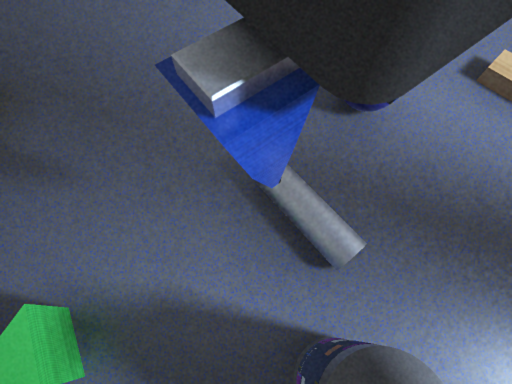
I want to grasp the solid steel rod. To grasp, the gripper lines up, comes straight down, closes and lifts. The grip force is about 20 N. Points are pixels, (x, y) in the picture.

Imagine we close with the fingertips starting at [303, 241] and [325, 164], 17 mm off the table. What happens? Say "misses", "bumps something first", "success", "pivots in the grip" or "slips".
slips
